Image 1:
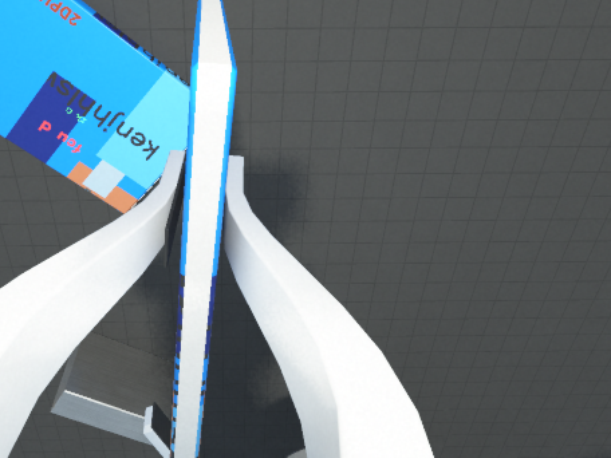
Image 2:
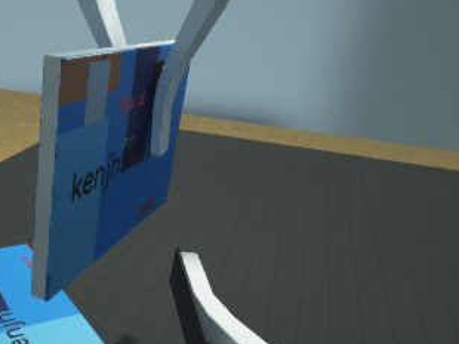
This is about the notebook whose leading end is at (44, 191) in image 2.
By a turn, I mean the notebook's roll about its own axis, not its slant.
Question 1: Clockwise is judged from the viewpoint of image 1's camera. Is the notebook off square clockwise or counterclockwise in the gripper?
Counterclockwise

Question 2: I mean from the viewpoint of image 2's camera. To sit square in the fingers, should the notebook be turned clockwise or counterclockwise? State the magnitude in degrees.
Counterclockwise, 5°
